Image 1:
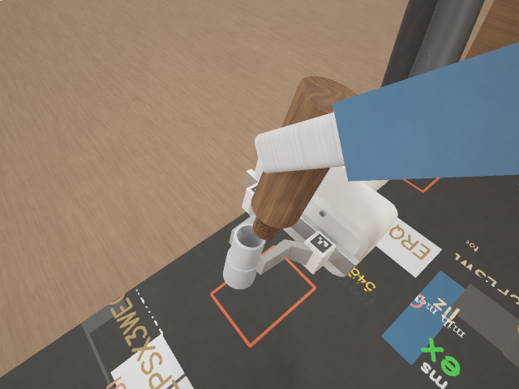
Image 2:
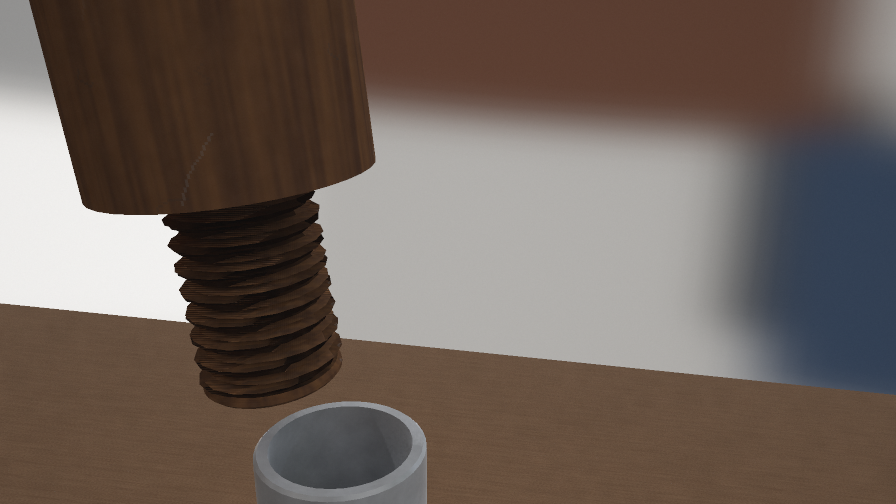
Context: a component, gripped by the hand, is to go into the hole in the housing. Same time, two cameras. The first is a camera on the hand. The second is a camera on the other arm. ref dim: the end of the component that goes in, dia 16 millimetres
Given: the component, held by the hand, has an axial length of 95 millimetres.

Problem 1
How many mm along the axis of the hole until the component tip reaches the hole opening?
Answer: 11.1 mm
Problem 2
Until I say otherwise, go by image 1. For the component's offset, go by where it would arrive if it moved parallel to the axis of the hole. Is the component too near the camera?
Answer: Yes
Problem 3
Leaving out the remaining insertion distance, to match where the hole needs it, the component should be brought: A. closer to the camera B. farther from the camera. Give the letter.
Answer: B
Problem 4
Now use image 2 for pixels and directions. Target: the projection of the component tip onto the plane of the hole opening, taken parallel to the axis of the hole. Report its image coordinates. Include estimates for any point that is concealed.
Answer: x=281, y=458
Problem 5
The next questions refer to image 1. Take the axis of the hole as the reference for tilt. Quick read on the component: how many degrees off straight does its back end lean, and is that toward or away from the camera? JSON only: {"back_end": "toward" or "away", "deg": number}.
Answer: {"back_end": "toward", "deg": 2}
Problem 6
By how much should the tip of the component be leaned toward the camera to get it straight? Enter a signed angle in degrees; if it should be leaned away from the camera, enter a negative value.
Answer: 2°
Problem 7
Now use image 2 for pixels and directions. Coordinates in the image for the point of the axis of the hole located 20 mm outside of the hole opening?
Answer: x=333, y=290
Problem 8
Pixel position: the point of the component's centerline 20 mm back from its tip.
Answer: x=241, y=203
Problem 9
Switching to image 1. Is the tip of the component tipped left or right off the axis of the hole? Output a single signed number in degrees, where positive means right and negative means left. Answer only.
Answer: -5
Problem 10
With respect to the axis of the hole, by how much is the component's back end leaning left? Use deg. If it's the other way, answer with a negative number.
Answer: -5
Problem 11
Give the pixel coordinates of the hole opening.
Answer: x=250, y=236
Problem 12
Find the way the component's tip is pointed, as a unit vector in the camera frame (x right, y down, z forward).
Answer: [-0.27, 0.64, 0.72]
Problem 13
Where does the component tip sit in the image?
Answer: x=264, y=229
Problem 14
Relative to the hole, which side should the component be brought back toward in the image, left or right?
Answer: Left
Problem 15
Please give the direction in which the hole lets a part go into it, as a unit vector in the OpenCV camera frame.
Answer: [-0.20, 0.69, 0.69]
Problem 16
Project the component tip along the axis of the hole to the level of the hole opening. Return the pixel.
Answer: x=260, y=240
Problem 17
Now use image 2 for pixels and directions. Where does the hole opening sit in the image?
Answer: x=341, y=443
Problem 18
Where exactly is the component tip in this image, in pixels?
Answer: x=274, y=374
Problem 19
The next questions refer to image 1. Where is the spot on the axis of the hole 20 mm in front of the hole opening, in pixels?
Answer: x=256, y=216
